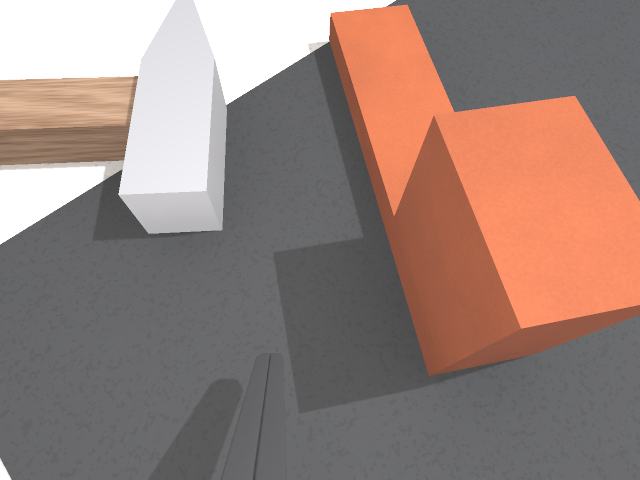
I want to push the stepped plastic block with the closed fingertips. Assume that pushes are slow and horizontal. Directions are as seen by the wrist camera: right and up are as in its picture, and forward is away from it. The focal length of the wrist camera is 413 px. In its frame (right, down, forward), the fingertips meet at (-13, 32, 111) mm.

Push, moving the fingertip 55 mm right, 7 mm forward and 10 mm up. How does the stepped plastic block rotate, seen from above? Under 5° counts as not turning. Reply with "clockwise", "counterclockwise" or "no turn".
counterclockwise

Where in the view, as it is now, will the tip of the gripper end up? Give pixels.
(466, 314)

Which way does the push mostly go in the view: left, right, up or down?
right

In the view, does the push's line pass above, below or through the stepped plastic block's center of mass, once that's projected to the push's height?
Below it
